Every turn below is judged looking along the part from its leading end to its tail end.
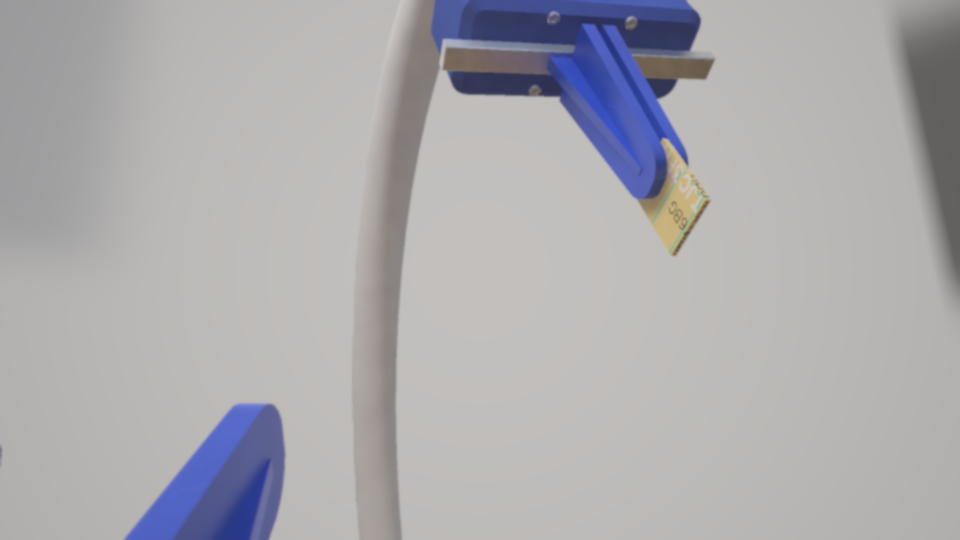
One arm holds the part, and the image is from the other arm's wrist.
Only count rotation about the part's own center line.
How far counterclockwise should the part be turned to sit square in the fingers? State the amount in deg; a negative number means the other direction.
5

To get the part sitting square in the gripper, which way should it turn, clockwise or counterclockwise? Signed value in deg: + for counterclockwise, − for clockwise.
5
